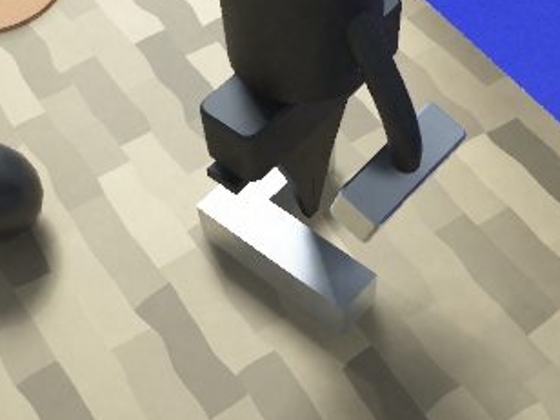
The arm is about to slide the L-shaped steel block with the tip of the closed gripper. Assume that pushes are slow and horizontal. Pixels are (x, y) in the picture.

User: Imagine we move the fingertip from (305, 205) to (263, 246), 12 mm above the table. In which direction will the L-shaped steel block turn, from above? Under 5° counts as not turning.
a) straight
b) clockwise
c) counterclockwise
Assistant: a
